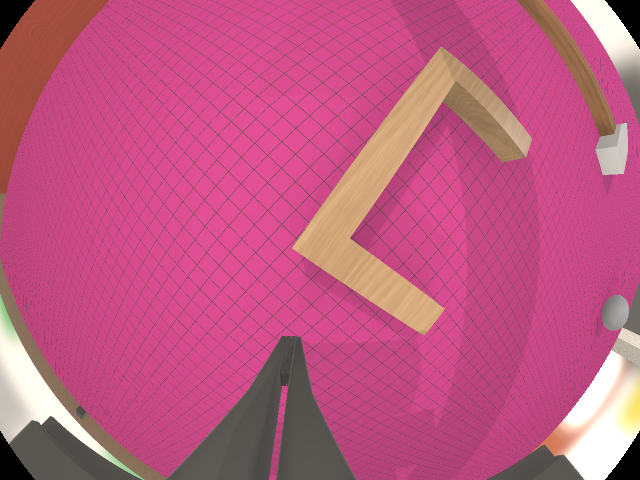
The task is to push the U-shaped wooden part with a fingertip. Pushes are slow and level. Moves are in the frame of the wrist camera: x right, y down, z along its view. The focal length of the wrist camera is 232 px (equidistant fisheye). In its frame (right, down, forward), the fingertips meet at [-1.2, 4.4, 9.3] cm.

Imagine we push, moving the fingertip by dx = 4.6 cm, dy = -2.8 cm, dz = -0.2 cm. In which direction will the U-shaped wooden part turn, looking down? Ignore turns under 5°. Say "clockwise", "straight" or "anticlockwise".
anticlockwise

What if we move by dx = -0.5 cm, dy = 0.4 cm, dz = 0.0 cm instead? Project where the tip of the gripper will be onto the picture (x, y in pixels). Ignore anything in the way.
[281, 350]
